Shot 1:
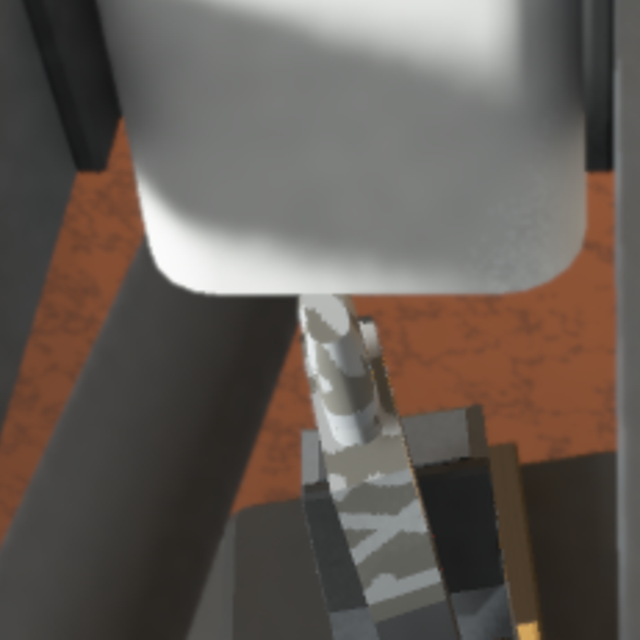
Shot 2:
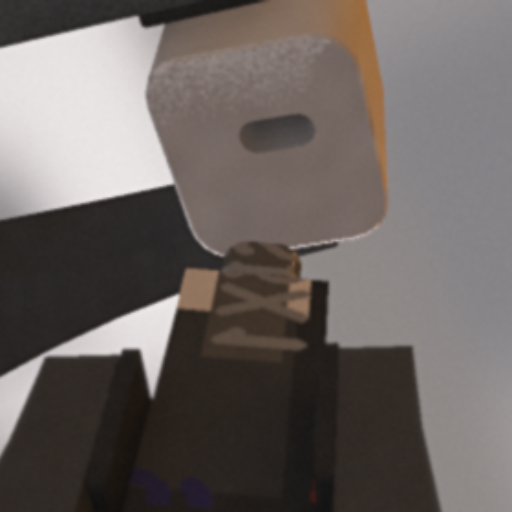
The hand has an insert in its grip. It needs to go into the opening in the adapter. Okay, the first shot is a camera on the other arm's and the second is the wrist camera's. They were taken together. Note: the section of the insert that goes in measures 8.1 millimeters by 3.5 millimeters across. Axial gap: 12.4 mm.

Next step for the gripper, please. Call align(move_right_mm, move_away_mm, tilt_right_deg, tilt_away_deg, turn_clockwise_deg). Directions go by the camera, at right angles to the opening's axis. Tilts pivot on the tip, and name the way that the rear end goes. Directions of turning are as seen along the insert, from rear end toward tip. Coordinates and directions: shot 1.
align(7.3, 1.2, -6, 0, -17)

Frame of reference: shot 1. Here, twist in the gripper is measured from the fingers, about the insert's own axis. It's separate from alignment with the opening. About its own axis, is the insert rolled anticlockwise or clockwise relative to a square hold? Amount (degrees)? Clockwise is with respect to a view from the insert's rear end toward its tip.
8° clockwise

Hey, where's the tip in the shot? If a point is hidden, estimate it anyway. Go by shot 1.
(324, 307)

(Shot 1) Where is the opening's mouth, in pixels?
(423, 139)

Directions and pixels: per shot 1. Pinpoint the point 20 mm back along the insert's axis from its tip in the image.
(380, 491)

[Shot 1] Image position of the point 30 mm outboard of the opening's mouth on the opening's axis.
(448, 446)

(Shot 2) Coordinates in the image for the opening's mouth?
(277, 133)

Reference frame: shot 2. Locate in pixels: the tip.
(263, 253)

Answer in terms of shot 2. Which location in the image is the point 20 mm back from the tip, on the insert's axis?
(248, 356)

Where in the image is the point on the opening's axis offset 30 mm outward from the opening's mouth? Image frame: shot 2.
(260, 294)

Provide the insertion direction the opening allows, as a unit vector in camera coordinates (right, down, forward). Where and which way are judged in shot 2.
[-0.04, -0.70, 0.72]

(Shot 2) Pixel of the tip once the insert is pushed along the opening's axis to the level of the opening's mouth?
(270, 193)

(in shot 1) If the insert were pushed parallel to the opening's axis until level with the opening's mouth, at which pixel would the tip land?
(305, 167)
